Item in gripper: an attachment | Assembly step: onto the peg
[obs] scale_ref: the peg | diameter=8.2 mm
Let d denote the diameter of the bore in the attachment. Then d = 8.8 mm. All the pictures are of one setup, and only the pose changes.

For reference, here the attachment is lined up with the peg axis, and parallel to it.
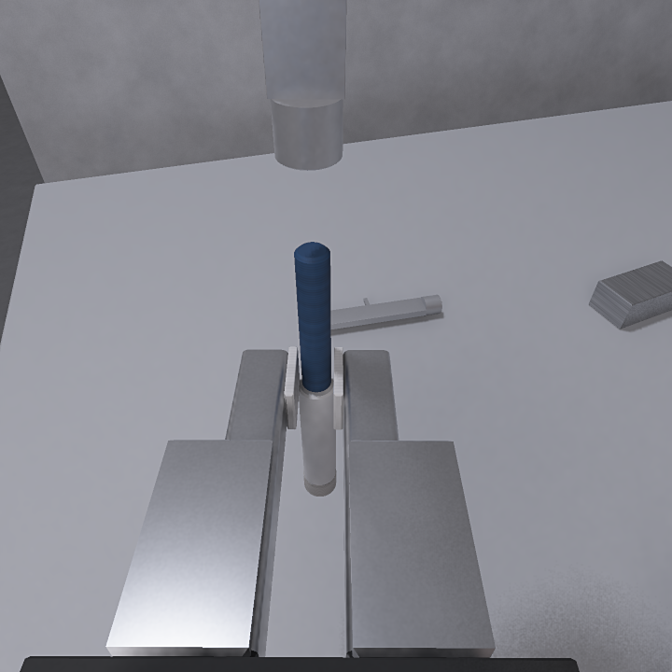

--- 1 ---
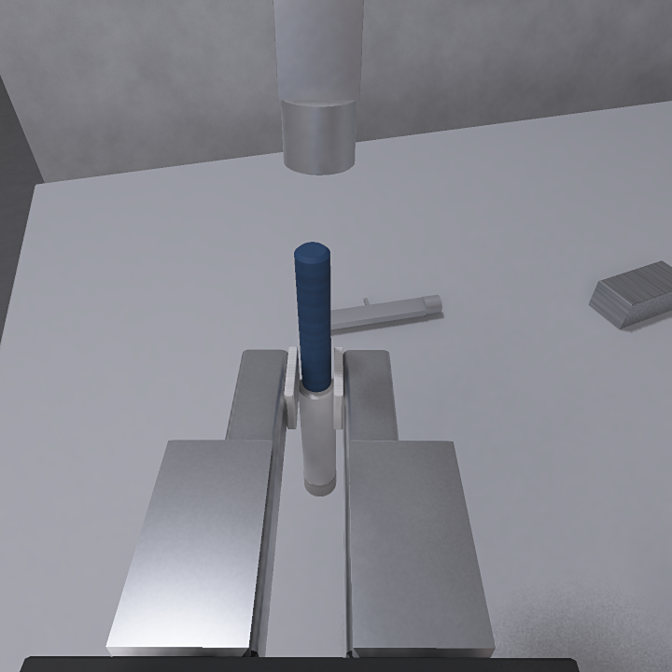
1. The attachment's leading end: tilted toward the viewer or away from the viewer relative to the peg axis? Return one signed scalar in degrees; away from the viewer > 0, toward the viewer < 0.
-6
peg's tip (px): x=312, y=249
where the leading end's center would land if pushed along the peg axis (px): x=321, y=264

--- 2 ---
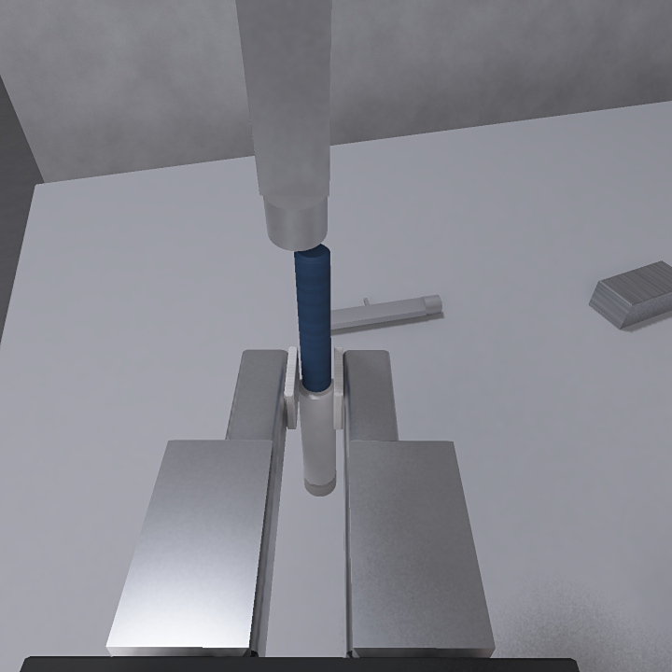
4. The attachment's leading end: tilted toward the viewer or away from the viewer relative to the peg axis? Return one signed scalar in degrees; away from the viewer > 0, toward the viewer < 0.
11
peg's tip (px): x=312, y=249
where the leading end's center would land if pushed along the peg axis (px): x=298, y=246

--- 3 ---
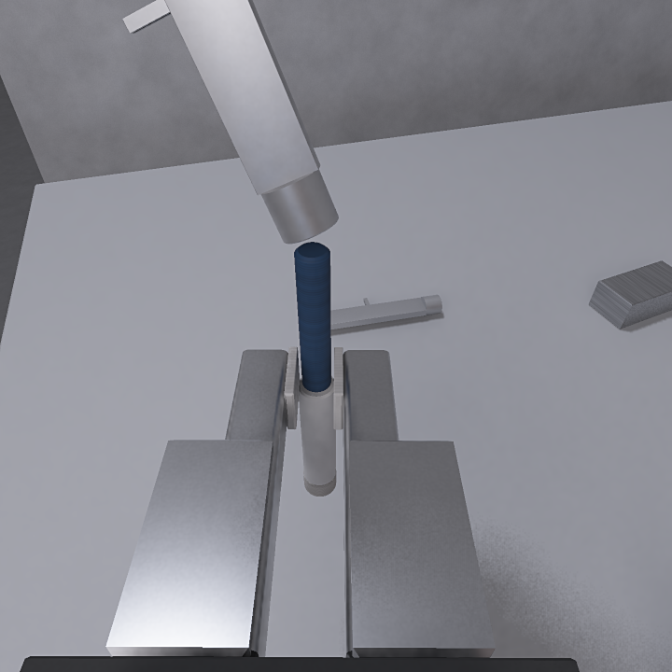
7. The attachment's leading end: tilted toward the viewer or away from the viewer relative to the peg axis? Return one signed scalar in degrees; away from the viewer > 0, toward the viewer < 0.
-17
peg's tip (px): x=312, y=249
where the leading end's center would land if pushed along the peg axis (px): x=312, y=249

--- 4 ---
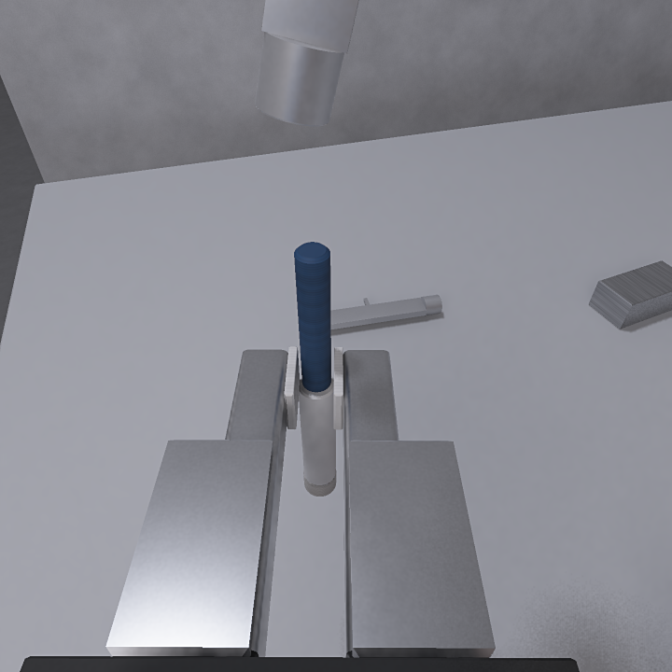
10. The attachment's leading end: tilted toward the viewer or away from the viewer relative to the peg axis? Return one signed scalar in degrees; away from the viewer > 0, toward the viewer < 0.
-5
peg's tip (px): x=312, y=249
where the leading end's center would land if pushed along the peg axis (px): x=300, y=264
